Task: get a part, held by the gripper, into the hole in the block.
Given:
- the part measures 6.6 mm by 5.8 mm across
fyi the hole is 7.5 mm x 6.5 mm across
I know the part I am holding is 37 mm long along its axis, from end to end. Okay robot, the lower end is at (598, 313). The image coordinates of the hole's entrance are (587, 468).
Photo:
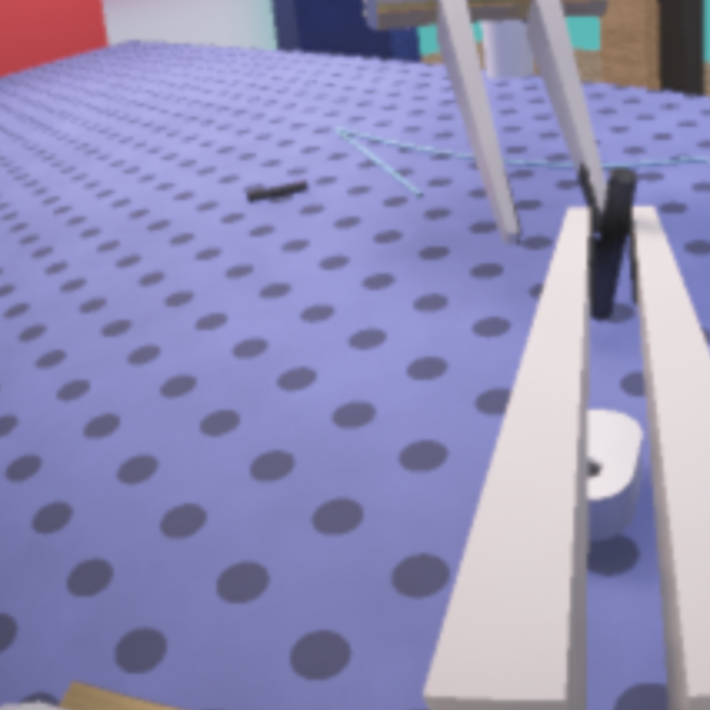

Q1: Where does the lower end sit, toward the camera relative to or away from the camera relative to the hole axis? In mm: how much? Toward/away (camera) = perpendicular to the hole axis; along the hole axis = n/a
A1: 4.3 mm away
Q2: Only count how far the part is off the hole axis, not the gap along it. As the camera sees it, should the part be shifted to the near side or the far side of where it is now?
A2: the near side
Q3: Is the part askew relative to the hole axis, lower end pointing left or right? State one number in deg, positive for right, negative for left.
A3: -10
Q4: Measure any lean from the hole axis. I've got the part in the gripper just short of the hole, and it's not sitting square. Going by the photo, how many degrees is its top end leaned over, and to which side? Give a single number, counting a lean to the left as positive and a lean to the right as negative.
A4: -10°
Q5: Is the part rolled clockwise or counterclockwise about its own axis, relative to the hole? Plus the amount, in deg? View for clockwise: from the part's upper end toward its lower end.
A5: Can't tell exactly from this view: probably between 17° clockwise and 28° counterclockwise. A closer look or another angle would help.
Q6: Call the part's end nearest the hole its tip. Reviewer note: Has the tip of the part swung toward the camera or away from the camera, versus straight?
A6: The tip has swung 10° away from the camera.
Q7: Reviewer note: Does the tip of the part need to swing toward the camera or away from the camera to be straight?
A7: The tip needs to swing 10° toward the camera.
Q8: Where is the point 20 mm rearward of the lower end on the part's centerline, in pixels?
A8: (611, 241)
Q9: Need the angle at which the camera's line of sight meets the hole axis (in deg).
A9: 48
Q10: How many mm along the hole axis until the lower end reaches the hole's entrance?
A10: 42.6 mm
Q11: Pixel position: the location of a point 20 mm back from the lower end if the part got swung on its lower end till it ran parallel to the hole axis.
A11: (594, 233)
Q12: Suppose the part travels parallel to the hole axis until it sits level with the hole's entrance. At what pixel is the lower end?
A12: (605, 456)
